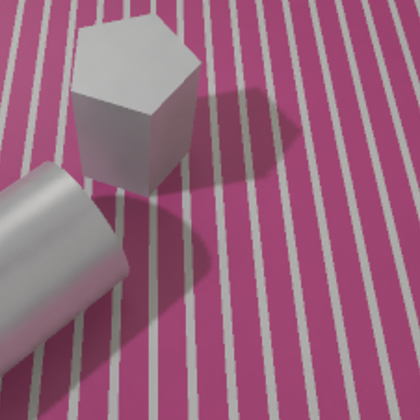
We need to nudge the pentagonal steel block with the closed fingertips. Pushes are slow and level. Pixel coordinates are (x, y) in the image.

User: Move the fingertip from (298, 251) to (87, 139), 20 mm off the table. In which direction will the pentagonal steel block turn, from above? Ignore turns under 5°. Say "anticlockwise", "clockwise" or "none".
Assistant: clockwise

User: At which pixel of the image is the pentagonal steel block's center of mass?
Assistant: (131, 108)
